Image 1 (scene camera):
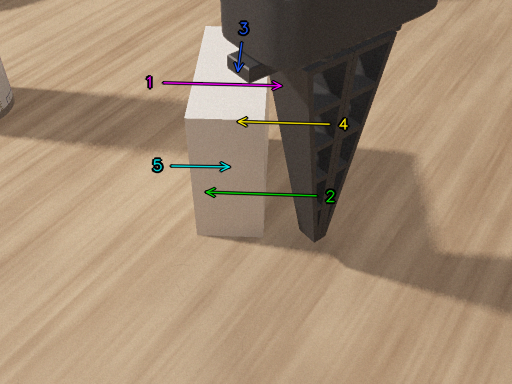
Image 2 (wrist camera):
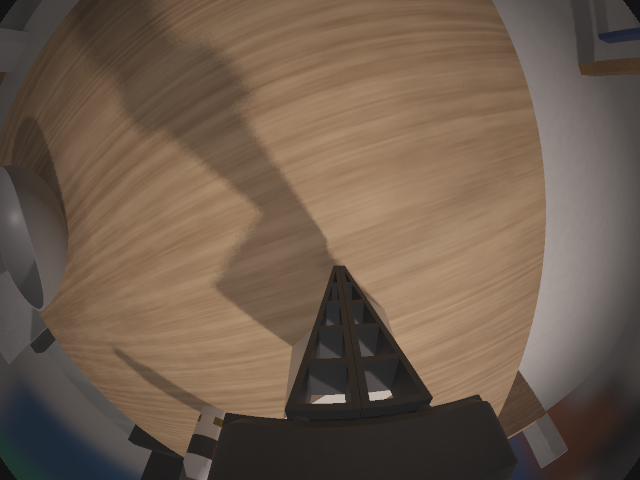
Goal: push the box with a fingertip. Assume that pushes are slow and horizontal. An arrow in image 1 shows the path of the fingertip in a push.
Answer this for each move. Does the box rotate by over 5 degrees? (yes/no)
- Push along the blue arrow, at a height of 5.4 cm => no
